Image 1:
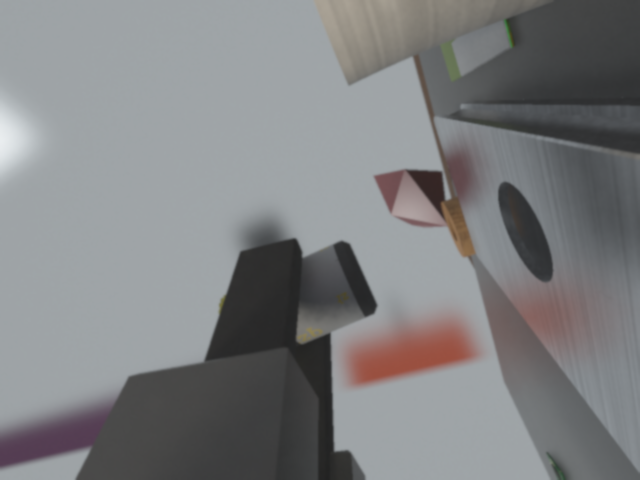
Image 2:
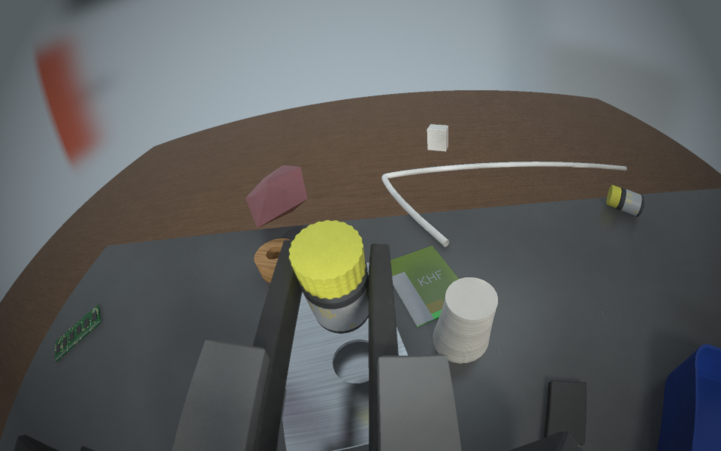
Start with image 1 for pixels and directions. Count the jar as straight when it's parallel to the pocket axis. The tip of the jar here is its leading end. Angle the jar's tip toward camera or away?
toward

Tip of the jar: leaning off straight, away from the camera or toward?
Away

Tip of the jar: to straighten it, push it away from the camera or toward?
Toward

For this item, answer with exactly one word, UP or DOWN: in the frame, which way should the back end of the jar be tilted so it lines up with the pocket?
UP

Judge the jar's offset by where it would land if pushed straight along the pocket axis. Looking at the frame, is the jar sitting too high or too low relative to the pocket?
Too high

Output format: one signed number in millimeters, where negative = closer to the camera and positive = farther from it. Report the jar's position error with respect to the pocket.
4

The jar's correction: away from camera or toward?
Toward the camera.

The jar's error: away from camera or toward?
Away from the camera.
